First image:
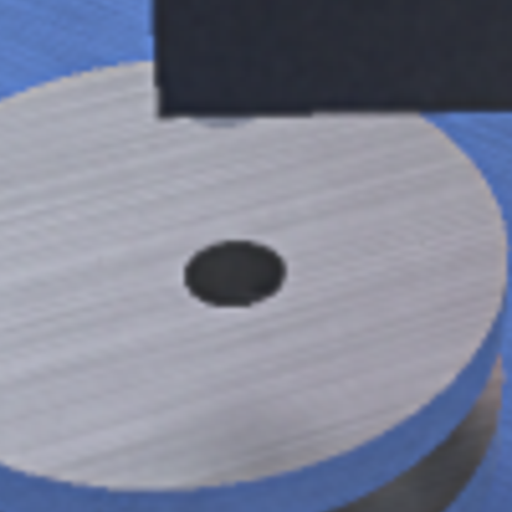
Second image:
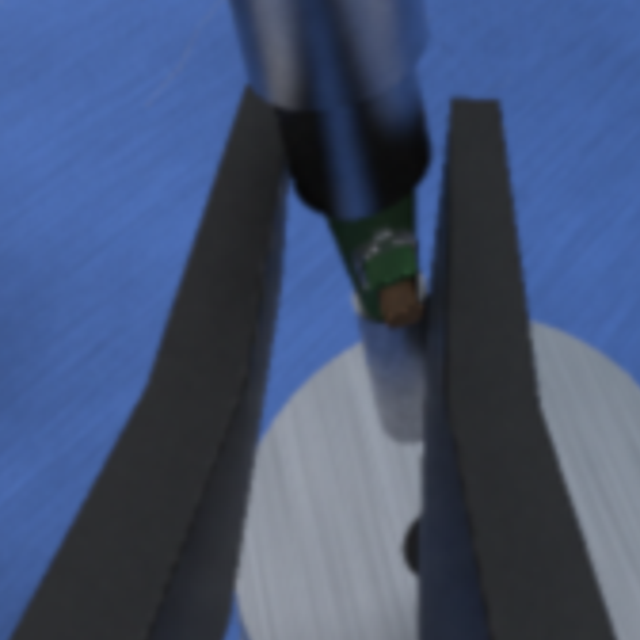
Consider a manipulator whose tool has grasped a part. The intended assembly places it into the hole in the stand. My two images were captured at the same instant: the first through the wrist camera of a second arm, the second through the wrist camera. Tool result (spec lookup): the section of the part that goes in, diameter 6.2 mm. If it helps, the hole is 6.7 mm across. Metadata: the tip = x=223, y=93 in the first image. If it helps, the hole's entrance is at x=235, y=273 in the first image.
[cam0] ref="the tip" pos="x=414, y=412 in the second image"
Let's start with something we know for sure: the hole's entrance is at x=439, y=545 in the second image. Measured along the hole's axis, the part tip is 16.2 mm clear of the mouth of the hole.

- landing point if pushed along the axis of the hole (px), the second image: x=416, y=542

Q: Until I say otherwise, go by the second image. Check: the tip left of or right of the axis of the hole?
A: left

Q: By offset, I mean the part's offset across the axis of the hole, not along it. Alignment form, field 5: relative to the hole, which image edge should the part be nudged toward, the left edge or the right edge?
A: Right edge

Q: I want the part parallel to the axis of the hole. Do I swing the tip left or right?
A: left

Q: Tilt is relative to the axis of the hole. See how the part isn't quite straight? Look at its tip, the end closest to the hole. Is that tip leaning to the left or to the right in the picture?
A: Right
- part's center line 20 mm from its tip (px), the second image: x=377, y=237
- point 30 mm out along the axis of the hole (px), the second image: x=436, y=295
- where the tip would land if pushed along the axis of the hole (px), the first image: x=230, y=295

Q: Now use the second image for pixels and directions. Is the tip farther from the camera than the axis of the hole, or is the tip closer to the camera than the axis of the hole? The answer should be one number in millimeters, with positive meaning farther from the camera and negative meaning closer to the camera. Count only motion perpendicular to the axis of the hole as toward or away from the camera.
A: 0.4

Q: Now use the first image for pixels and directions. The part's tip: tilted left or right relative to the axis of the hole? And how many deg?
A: 0°
